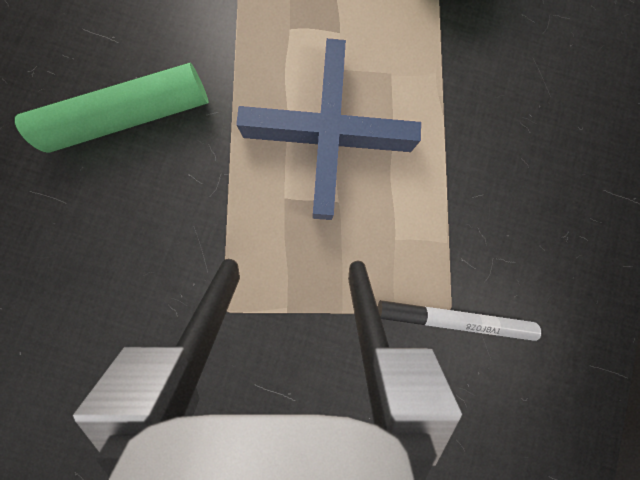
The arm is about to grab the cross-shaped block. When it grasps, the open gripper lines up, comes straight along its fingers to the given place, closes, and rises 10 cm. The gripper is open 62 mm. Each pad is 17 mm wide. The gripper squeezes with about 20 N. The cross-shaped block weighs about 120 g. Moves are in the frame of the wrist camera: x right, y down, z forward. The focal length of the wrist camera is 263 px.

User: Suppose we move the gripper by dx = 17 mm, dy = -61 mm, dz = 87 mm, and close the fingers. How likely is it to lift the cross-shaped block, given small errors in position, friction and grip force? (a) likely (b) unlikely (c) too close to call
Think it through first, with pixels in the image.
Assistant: Open fingertips: [288, 190] and [356, 192]
Their height above the table: 14 mm
Way in: clear.
The fingers overlap it by 17 mm from their tips.
Width at the pads: 18 mm
Once gripped, the pads press on it head-on.
Weight: about 120 g
Center of mass: [329, 130]
The pads can hold that.
Answer: a

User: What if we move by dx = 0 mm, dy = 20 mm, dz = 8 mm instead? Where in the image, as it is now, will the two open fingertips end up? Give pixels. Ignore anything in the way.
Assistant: [244, 301] and [347, 302]

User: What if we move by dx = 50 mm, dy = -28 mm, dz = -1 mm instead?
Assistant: [327, 219] and [435, 222]
